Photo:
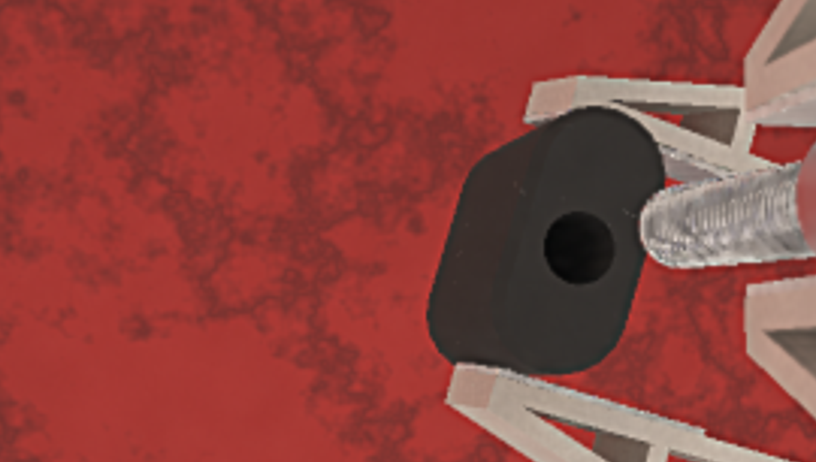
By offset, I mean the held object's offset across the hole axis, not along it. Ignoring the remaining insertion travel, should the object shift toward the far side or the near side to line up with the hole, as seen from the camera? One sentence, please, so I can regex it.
It should shift toward the near side.
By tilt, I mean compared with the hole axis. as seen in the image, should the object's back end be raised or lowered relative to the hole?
it should be raised.
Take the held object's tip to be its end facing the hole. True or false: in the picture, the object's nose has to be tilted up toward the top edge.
False
